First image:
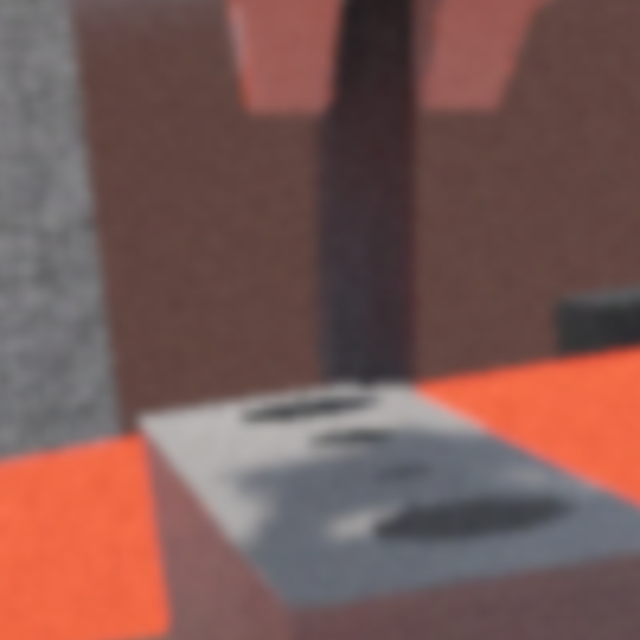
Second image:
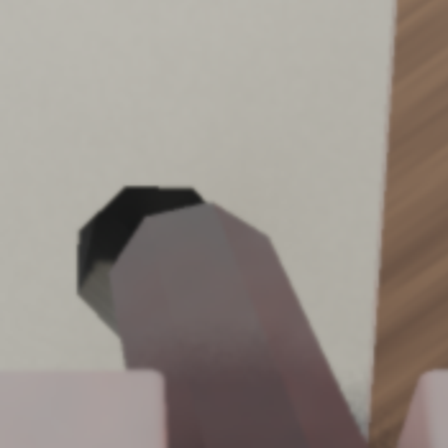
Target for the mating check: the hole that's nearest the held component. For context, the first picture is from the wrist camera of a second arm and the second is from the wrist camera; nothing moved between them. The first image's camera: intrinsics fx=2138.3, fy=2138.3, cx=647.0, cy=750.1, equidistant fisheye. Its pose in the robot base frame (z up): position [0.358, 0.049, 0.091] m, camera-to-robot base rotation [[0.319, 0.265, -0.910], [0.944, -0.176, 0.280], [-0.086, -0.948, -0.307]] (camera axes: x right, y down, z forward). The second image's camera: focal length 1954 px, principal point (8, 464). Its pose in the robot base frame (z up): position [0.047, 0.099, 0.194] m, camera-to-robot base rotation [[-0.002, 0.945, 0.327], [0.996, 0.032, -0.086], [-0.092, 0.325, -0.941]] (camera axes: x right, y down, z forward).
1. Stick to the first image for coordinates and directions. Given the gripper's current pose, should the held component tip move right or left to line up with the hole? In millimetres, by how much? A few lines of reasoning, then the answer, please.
Tip at (366, 381), hole at (351, 436)
Gap along the axis ≈ 7.0 mm
Pushed straight in, it lands at (372, 433)
Its miss has a component of 21.6 px right
Scale that way ≈ 7.55 px/mm
Offset = 21.6 / 7.55 = 2.9 mm
Answer: left, 2.9 mm

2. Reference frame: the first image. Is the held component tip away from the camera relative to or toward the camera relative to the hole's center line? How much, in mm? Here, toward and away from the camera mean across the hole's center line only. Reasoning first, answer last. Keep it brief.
The first image: tip at (366, 381), hole at (351, 436)
The second image: tip at (195, 286), hole at (156, 264)
Let g be the gap along the axis, d the offset away from the first image's camera, and s the offset to the right in the first image
s ≈ 2.9 mm
In the first image it looks 7.0 mm out along the axis: 0.99 g + 0.15 d = 7.0
In the second image it looks 1.3 mm out along the axis: 0.23 g - 0.97 d + 0.11 s = 1.3
Solving: g = 7.0 mm, d = 0.6 mm
Answer: away, 0.6 mm

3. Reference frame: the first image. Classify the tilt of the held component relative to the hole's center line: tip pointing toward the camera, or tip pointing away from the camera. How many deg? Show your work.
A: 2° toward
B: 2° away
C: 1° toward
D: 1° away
If it were straight, the held component would be seen about 83° from end-on
It's seen about 81° from end-on
Its tail end leans 83 - 81 = 2° toward the camera, so its tip points away from the camera
Answer: B

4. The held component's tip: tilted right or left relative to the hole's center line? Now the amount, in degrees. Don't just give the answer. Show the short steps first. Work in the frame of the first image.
Tip at (366, 381)
30 mm back along its center line: (365, 154)
If it were straight, that would be at (342, 156)
The difference has a component of 23.0 px right
At about 7.71 px/mm, that's 23.0 / 7.71 = 3.0 mm
Its tail end leans asin(3.0 / 30) = 6° that way, so its tip points left
Answer: left, 6°
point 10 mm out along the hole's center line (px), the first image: (342, 362)
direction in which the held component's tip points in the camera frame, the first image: [-0.02, 0.95, 0.32]
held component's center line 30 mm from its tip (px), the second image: (241, 433)
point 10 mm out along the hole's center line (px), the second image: (153, 296)
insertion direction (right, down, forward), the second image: [0.09, -0.33, 0.94]
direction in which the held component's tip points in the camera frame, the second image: [0.00, -0.37, 0.93]
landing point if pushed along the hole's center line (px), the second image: (195, 264)

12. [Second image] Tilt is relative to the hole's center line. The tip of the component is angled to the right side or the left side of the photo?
It is angled to the left side.
